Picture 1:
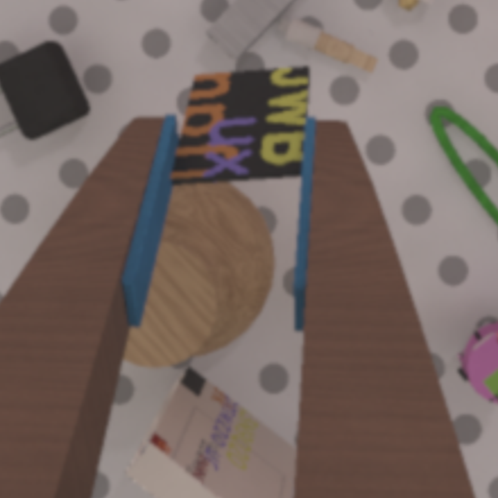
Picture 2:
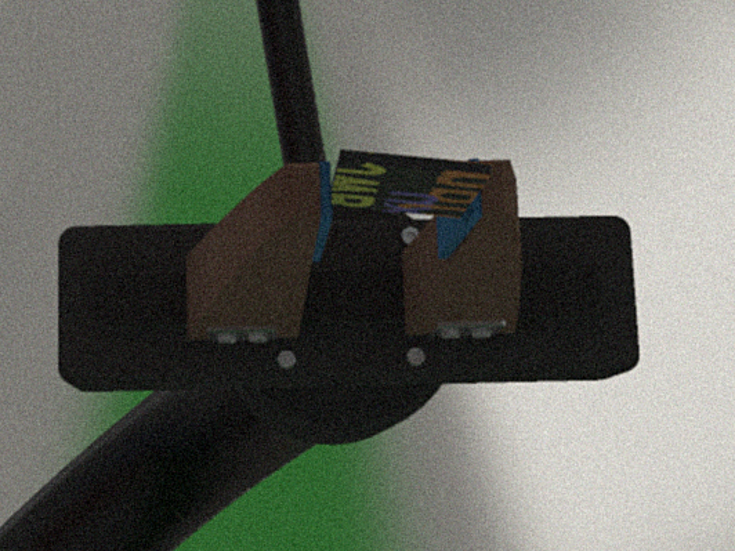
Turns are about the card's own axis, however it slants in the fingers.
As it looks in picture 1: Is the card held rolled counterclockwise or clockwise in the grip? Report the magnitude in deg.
counterclockwise, 7°

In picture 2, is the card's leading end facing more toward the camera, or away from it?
toward

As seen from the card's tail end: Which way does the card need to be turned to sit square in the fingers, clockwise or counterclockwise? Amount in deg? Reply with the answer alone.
clockwise, 7°

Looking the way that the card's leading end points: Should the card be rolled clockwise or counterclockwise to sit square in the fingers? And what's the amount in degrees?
clockwise, 7°

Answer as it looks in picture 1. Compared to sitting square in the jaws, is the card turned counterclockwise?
yes
